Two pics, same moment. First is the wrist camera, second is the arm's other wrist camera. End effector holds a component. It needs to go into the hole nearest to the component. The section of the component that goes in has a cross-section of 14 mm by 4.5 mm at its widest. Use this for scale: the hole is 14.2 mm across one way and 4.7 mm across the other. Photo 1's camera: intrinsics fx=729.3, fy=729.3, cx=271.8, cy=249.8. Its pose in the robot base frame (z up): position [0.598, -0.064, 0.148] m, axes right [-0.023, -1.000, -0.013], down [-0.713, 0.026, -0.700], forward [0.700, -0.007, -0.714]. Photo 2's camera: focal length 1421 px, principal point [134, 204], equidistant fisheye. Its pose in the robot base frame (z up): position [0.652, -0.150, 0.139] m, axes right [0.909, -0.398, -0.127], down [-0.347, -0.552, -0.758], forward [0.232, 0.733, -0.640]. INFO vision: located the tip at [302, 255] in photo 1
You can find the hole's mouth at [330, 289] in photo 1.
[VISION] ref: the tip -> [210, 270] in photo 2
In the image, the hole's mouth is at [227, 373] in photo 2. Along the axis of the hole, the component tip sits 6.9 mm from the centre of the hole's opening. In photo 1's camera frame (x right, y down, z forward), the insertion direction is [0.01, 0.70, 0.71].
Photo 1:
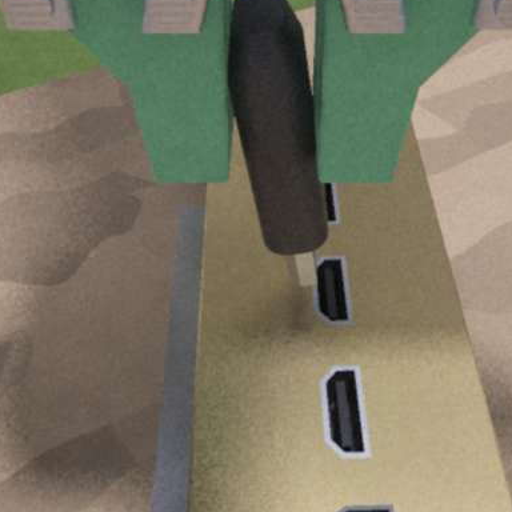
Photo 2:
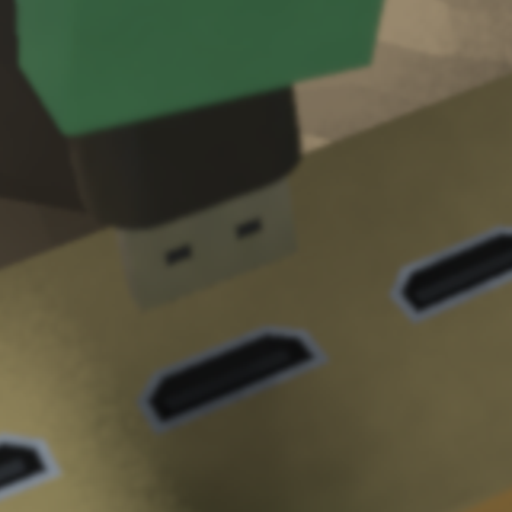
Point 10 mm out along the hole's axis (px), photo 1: [333, 248]
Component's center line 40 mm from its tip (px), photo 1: [264, 43]
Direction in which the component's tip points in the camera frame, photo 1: [0.15, 0.69, 0.71]
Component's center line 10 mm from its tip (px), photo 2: [191, 168]
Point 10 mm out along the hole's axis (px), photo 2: [216, 286]
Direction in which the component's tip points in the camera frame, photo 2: [0.18, 0.83, 0.53]
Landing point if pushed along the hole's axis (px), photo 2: [218, 329]
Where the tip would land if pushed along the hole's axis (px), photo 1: [301, 283]
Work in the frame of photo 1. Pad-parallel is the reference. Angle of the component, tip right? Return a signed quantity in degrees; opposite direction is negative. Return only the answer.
9
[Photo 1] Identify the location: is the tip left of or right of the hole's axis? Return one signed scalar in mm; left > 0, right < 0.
5
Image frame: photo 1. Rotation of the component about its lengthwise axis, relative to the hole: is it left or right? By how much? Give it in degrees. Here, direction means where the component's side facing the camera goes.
Left, 1 degree
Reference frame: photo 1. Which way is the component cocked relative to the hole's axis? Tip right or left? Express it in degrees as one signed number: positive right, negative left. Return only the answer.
8
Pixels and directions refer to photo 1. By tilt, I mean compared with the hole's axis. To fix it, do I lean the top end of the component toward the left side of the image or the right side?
Right side
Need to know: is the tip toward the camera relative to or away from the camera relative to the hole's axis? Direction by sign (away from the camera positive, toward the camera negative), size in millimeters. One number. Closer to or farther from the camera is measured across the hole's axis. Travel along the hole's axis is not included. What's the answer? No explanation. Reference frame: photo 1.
1
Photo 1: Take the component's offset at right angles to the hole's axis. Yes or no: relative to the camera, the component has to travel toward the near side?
Yes
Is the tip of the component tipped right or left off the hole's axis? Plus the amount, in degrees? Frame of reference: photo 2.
Right, 3 degrees
